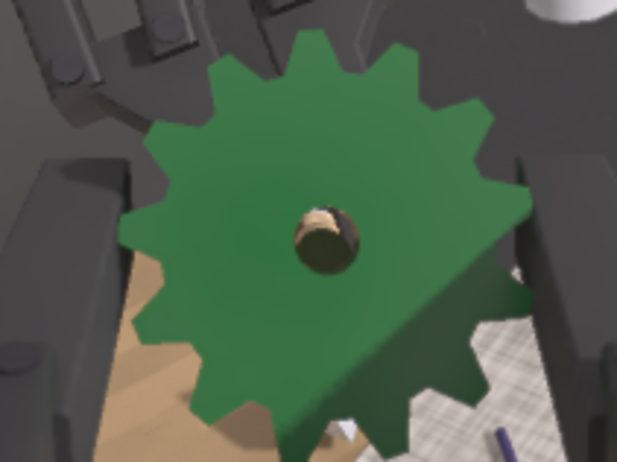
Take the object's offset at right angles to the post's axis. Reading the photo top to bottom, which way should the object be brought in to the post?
Toward the bottom

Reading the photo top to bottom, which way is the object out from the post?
Toward the top
